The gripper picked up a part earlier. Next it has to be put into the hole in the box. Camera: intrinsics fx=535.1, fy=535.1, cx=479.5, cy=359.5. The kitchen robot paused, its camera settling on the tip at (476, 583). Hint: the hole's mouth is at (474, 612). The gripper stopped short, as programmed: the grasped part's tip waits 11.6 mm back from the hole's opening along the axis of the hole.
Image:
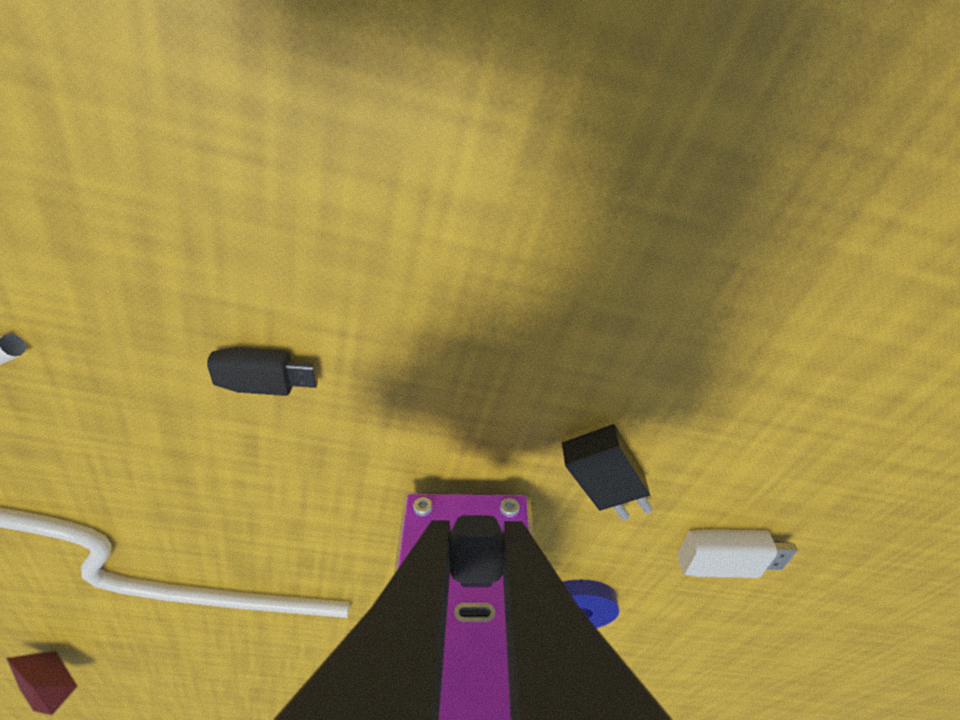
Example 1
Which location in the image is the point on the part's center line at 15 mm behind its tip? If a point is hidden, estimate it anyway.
(476, 552)
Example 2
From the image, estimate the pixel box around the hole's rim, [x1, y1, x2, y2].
[458, 606, 490, 617]
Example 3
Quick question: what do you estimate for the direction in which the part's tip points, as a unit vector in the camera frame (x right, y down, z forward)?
[-0.01, 0.76, 0.65]
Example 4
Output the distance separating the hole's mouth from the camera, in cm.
15.6 cm
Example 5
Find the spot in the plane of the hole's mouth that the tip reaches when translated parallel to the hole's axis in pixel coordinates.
(476, 604)
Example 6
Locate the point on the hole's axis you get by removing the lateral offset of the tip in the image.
(474, 591)
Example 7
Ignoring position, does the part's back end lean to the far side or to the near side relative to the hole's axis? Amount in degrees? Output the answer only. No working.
0°
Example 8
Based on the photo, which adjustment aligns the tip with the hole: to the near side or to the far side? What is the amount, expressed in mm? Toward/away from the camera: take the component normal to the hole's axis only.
2.1 mm to the near side
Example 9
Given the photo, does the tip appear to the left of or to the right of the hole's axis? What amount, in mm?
0.4 mm right
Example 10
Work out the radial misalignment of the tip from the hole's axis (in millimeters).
2.1
